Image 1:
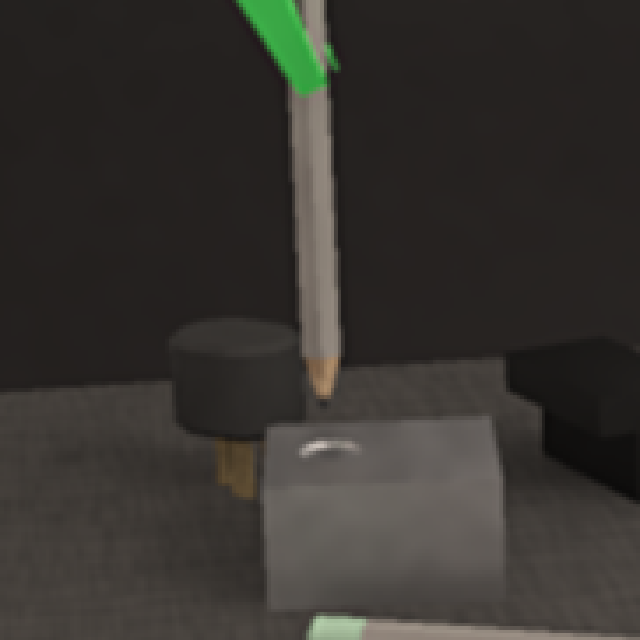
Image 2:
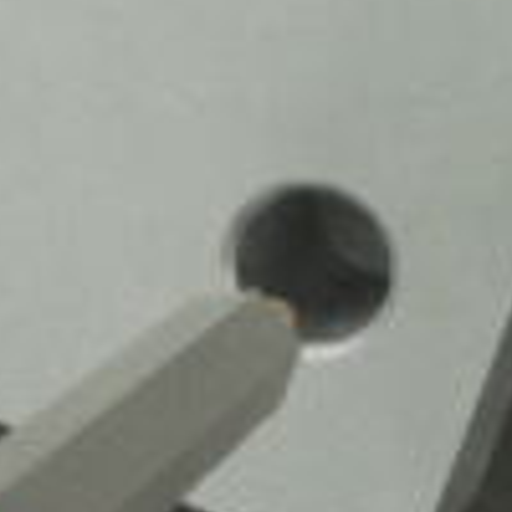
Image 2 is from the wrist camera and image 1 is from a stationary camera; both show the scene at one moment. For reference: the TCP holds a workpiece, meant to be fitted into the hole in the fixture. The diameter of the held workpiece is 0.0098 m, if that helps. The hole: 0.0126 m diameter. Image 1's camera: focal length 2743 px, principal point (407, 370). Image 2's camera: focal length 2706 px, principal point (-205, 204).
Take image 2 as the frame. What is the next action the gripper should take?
It's lined up and straight, so slide it straight in.
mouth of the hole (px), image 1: (331, 450)
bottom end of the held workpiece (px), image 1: (324, 409)
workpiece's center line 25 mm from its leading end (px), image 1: (319, 307)
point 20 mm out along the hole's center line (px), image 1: (327, 369)
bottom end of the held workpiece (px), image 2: (287, 309)
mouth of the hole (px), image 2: (308, 270)
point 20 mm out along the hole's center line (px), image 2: (238, 329)
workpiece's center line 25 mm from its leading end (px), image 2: (190, 390)
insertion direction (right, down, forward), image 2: [0.42, -0.19, 0.89]
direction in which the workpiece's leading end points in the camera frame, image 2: [0.42, -0.18, 0.89]
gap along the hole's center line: 10 mm
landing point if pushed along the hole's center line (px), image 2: (320, 280)
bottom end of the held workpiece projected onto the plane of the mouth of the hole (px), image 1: (326, 450)
